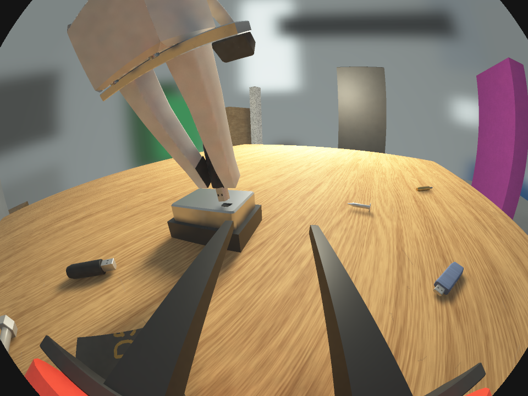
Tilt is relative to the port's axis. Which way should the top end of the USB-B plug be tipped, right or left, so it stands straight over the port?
It should be tipped right.

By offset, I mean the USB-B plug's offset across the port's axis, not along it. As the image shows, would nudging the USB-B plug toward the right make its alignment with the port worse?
No

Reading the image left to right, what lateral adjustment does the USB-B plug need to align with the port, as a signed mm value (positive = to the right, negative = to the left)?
+1.5 mm
